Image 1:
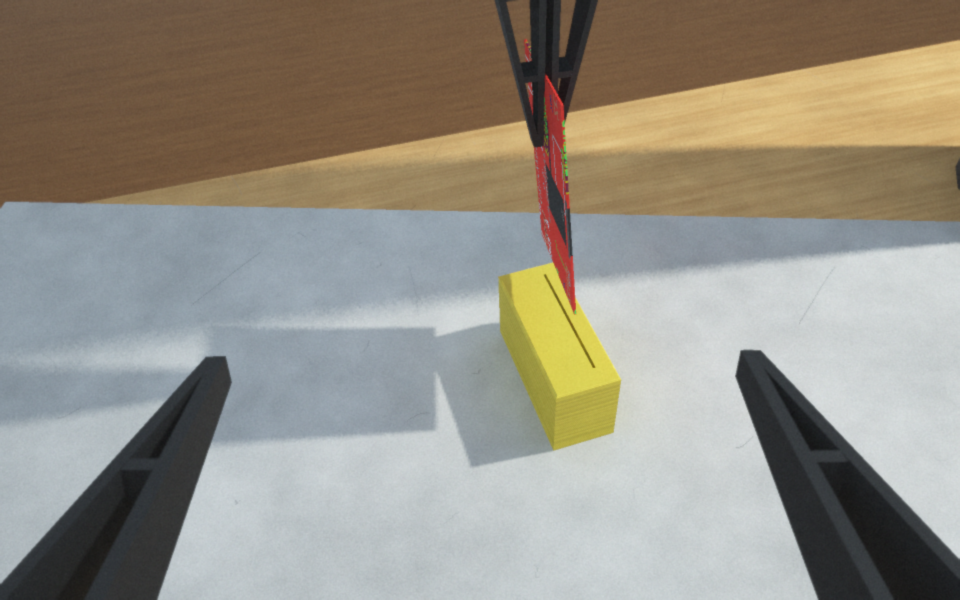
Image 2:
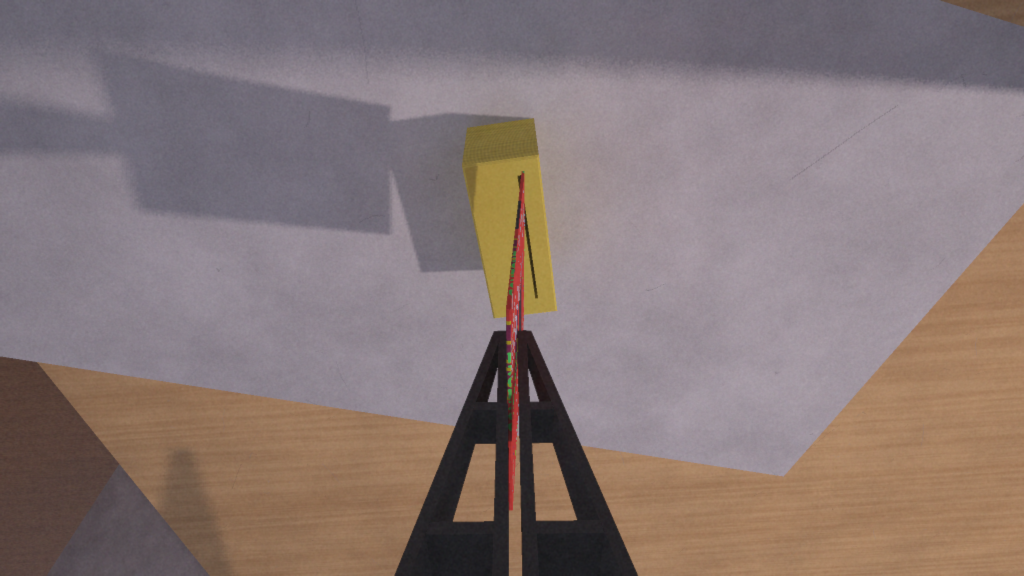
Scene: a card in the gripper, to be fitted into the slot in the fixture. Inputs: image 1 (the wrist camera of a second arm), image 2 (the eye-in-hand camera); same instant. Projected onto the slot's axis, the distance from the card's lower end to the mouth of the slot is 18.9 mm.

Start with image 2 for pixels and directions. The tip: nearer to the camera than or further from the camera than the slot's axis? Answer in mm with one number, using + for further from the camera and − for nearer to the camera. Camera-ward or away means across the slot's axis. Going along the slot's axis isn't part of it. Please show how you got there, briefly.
Image 2: tip at (522, 248), slot at (528, 241)
Image 1: tip at (557, 272), slot at (568, 318)
Let g be the gap along the axis, d the offset away from image 2's camera, and s the offset to the right in image 2
s ≈ -2.1 mm
In image 2 it looks 2.2 mm out along the axis: 0.52 g + 0.85 d + 0.01 s = 2.2
In image 1 it looks 18.3 mm out along the axis: 0.67 g - 0.7 d + 0.26 s = 18.3
Solving: g = 18.8 mm, d = -8.9 mm
Answer: -8.9
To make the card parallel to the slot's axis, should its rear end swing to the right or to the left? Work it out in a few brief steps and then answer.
Tip at (522, 248)
50 mm back along its center line: (516, 327)
If it were straight, that would be at (528, 347)
The difference has a component of 10.2 px to the left
At about 3.77 px/mm, that's 10.2 / 3.77 = 2.7 mm
Its rear end leans asin(2.7 / 50) = 3° that way, so its tip points to the right
Answer: right
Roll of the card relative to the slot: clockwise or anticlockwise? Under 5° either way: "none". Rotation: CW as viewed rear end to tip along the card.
clockwise
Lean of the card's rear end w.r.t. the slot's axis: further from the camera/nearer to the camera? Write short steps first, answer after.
If it were straight, the card would be seen about 32° from end-on
It's seen about 25° from end-on
Its rear end leans 32 - 25 = 7° nearer to the camera, so its tip points further from the camera
Answer: nearer
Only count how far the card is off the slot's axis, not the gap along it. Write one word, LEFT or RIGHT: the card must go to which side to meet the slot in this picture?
RIGHT
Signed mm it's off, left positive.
2.1 mm
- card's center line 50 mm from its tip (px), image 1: (549, 163)
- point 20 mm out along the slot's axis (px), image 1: (570, 284)
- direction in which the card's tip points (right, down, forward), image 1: [0.12, 0.76, 0.64]
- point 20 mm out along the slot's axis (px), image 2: (530, 271)
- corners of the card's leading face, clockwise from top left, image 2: (521, 174), (524, 174), (524, 313), (521, 312)
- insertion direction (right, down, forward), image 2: [-0.01, -0.60, 0.80]
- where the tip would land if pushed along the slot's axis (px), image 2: (521, 221)
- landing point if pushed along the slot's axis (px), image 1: (556, 304)
